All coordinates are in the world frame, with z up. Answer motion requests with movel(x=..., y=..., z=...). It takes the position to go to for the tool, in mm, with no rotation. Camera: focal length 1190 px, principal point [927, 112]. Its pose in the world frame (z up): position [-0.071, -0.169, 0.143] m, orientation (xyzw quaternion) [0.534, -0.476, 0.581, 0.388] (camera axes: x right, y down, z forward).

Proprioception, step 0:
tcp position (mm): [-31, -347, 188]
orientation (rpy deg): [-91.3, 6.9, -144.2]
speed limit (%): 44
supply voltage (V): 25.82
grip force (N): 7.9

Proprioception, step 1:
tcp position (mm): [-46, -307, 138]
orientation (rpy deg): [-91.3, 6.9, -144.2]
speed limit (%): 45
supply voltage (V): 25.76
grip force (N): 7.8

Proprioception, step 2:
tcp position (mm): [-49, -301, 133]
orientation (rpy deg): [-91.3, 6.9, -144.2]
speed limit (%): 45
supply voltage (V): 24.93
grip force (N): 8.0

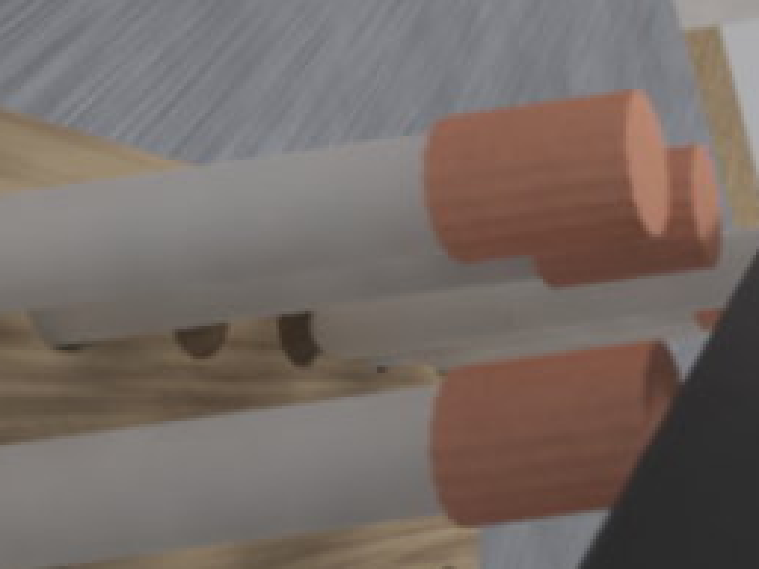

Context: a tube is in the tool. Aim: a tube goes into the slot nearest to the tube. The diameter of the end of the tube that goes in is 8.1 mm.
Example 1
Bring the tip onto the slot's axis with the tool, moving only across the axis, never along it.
movel(x=-49, y=-301, z=133)
